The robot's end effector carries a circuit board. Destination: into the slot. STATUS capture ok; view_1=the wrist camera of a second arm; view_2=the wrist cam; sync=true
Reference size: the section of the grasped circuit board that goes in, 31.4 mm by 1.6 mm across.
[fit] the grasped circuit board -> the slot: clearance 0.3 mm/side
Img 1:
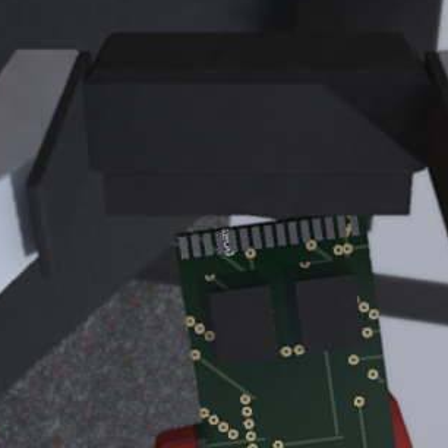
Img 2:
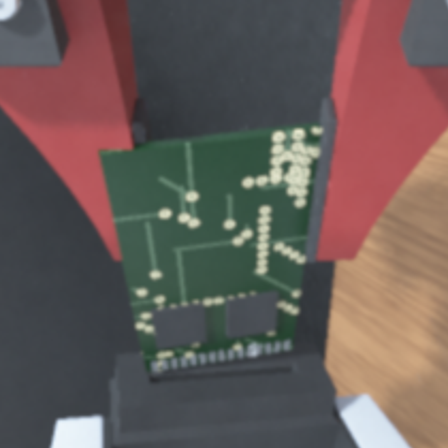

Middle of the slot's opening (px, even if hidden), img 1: (257, 189)
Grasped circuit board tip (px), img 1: (268, 221)
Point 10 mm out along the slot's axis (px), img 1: (257, 241)
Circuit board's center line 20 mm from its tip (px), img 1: (285, 339)
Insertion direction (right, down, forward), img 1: [0.00, -0.92, -0.39]
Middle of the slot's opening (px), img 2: (225, 372)
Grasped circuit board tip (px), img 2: (219, 358)
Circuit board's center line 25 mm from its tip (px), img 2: (217, 286)
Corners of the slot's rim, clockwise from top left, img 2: (151, 373), (293, 363), (295, 370), (152, 380)
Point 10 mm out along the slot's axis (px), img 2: (228, 336)
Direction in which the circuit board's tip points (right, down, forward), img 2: [0.00, 0.65, 0.76]
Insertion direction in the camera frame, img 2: [-0.08, 0.86, 0.50]
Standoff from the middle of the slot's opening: 5.3 mm
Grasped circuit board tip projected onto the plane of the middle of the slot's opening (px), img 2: (218, 376)
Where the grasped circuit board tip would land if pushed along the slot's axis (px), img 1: (269, 193)
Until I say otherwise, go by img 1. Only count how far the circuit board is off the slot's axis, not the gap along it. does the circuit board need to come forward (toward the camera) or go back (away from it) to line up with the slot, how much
back, 1.4 mm
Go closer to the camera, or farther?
Farther.
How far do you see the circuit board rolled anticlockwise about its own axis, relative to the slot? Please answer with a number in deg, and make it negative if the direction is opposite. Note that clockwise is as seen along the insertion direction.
0
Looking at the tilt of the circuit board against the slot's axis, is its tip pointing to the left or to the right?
Left
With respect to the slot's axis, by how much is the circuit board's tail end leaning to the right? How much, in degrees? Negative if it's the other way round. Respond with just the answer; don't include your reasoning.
8
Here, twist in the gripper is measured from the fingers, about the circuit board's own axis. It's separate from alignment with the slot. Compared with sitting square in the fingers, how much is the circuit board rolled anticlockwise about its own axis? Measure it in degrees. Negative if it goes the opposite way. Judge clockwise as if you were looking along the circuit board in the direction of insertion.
10
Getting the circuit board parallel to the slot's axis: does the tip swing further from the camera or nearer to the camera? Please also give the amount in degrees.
18 degrees nearer
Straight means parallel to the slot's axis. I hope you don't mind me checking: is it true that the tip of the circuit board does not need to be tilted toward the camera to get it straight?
No
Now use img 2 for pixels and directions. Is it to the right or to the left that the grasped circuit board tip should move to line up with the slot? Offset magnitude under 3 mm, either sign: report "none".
none
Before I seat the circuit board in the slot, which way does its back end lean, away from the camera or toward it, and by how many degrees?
Toward the camera, by 19 degrees.
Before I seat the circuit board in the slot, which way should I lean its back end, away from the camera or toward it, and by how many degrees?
Away from the camera, by 19 degrees.
